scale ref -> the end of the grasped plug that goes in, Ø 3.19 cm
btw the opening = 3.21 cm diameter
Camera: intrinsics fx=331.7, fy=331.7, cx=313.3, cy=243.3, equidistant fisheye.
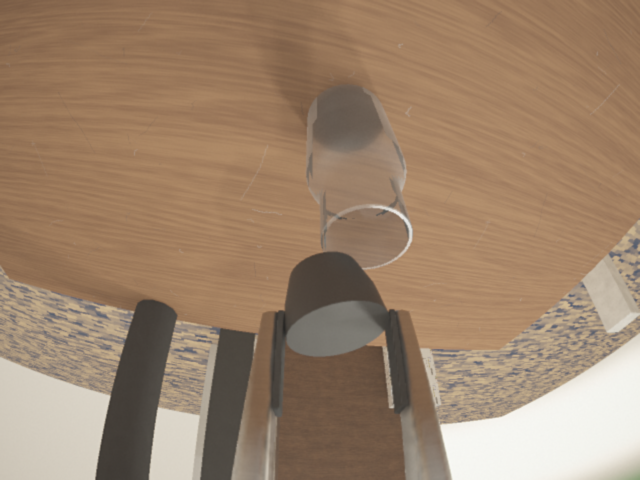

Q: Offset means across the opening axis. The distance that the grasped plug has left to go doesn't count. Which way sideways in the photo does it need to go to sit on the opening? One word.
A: right
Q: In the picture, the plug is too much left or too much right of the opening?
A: Too much left
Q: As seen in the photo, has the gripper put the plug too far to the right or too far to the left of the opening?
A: It has put it too far to the left.
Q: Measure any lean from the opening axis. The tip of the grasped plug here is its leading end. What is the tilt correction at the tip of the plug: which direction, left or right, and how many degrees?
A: Right, 11°
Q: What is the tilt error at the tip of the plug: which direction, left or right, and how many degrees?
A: Left, 11°
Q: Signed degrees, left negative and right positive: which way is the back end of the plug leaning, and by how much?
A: +11°
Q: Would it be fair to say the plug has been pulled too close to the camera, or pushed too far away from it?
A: pushed
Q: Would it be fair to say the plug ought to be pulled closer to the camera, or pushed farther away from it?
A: pulled
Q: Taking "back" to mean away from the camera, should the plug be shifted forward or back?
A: forward
